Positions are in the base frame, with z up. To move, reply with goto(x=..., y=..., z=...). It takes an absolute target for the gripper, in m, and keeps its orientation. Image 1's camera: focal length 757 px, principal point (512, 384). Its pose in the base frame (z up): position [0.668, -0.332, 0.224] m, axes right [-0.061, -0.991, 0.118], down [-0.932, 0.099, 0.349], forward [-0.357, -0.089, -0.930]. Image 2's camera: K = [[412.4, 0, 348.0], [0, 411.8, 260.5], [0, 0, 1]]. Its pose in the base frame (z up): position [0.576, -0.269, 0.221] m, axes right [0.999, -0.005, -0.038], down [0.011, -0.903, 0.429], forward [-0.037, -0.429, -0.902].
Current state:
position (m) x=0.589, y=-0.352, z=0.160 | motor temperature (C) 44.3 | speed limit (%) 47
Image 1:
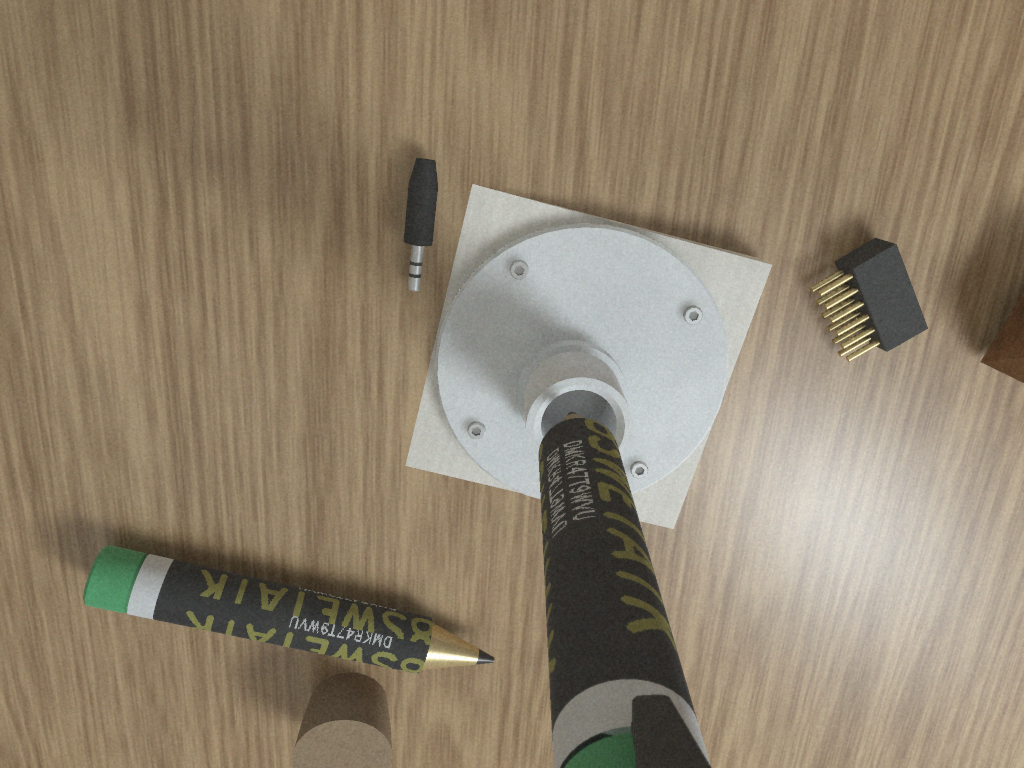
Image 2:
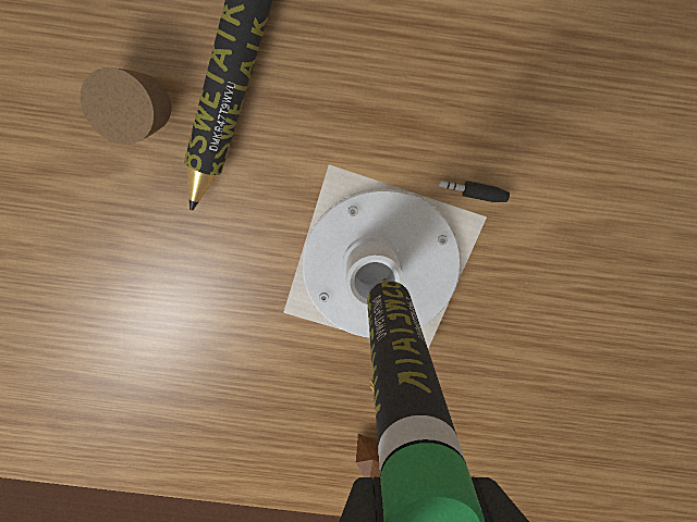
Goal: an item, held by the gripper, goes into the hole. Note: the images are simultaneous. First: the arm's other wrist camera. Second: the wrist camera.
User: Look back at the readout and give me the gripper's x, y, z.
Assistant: x=0.589, y=-0.352, z=0.160
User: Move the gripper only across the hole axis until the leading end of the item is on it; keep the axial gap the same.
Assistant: goto(x=0.584, y=-0.354, z=0.160)
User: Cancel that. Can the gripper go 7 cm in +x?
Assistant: goto(x=0.659, y=-0.352, z=0.160)
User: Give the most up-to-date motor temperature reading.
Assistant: 44.3 C
